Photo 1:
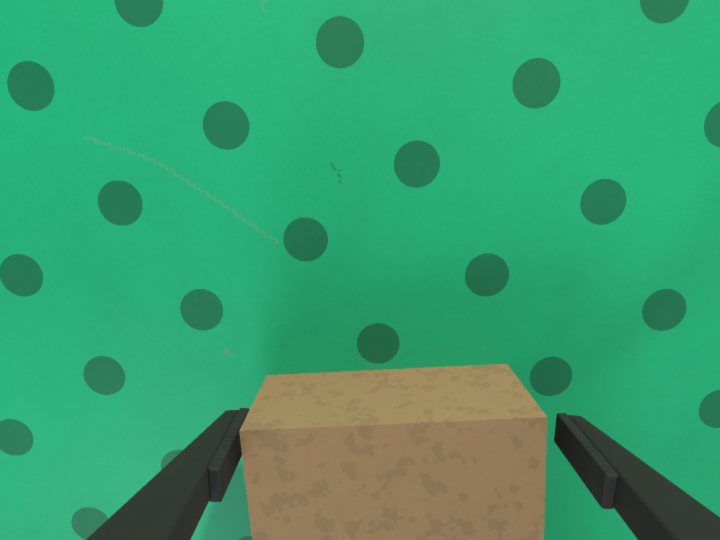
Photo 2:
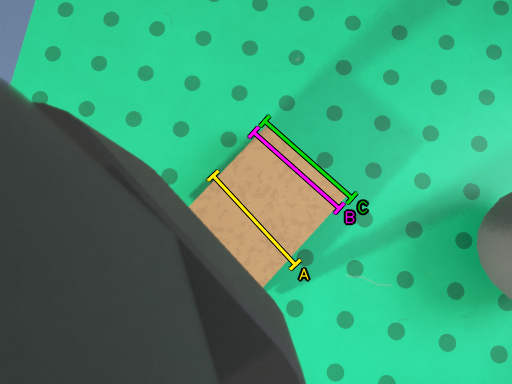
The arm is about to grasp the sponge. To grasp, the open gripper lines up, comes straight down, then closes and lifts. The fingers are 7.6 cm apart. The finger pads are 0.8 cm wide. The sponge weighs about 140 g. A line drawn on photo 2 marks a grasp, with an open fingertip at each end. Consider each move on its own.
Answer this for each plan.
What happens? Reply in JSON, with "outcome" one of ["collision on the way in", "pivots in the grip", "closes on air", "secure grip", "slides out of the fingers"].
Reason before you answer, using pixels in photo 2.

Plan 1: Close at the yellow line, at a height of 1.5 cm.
Open fingertips: [213, 175] and [295, 264]
Way in: clear.
The fingers overlap it by 1.3 cm from their tips.
Width at the pads: 6.4 cm
Once gripped, the pads press on it head-on.
Weight: about 140 g
Center of mass: [252, 219], 0.1 cm horizontally from the middle of where it's gripped
The pads can hold that.
Answer: {"outcome": "secure grip"}

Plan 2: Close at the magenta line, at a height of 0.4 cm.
Open fingertips: [253, 132] and [339, 208]
Way in: clear.
The fingers overlap it by 2.4 cm from their tips.
Width at the pads: 6.4 cm
Once gripped, the pads press on it head-on.
Weight: about 140 g
Center of mass: [252, 219], 4.4 cm horizontally from the middle of where it's gripped
The pads can hold that.
Answer: {"outcome": "secure grip"}
